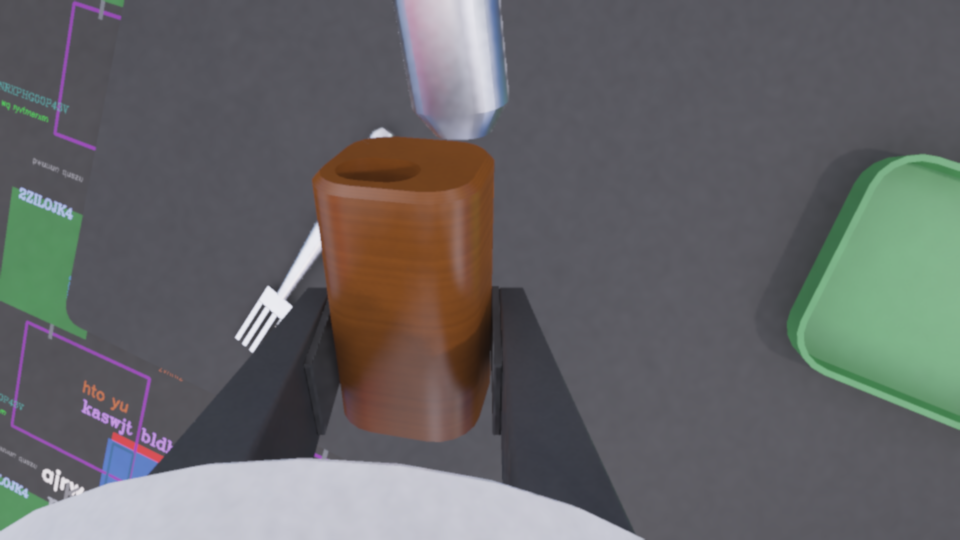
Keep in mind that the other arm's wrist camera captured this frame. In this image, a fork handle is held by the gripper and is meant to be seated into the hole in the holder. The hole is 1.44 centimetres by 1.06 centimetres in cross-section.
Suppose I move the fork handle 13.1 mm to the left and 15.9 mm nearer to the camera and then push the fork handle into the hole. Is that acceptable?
No. That move goes the wrong way. Swing the fork handle's tail end 7.4° to the right and 2.0° further from the camera, pivoting on its leading end. Turn it 5.6° anticlockwise, as seen from its tail end. Shift the fork handle 13.1 mm to the left and 15.9 mm further from the camera. Then slide it straight in.
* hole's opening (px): (377, 169)
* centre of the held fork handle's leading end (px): (464, 131)
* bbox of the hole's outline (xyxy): [334, 157, 420, 182]
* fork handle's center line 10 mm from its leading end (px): (453, 56)
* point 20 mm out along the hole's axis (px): (367, 42)
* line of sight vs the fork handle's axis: 70.3°
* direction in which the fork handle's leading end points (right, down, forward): [0.12, 0.83, 0.54]
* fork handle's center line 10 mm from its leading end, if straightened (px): (463, 55)
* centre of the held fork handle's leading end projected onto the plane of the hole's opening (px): (464, 205)
